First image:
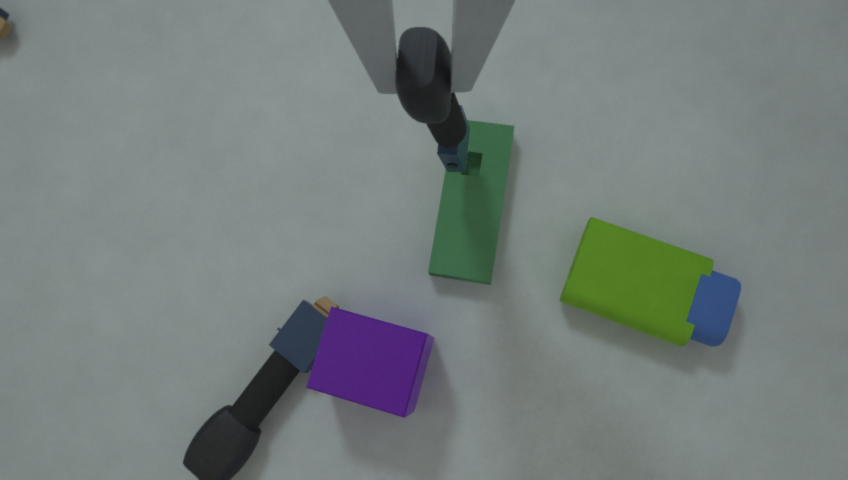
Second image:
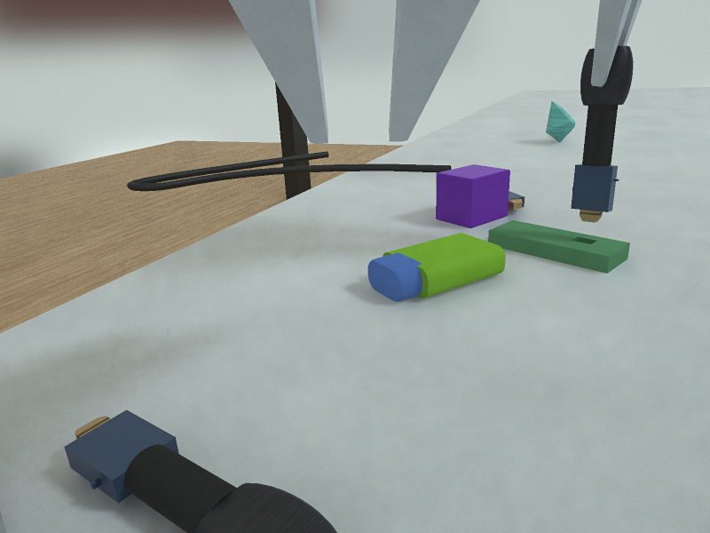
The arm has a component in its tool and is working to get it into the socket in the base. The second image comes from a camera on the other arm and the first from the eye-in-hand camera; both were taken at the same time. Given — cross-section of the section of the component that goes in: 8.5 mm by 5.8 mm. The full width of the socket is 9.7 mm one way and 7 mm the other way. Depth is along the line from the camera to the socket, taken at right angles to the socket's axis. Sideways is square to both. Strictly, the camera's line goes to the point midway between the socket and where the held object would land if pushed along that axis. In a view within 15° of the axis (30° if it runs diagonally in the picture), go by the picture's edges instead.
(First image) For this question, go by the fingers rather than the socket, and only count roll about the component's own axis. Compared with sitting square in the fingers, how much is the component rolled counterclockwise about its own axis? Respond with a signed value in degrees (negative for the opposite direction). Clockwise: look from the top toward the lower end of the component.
-7
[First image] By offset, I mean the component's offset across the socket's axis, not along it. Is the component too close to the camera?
No.
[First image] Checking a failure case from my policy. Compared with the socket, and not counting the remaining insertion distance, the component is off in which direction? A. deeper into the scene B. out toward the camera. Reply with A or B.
A
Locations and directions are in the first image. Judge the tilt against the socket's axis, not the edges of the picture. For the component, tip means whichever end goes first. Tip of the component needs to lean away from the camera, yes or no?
No
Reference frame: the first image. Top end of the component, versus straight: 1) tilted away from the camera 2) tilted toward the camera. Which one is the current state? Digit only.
2
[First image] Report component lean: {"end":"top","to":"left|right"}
{"end":"top","to":"left"}
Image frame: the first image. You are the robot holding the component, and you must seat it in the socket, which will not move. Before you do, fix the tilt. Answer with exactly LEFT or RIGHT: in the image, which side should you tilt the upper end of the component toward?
RIGHT
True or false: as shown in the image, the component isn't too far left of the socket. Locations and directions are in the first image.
False
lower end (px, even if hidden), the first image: (460, 154)
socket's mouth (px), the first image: (471, 163)
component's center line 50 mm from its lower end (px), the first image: (436, 101)
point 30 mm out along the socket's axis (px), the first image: (470, 134)
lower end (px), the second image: (590, 221)
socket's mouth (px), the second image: (584, 240)
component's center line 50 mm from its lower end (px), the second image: (602, 113)
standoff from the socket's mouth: 8.8 mm
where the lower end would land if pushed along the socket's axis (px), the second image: (587, 238)
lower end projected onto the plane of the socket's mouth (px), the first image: (461, 162)
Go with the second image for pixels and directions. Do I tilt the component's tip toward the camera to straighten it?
No.
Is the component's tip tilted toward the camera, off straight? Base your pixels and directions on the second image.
Yes.
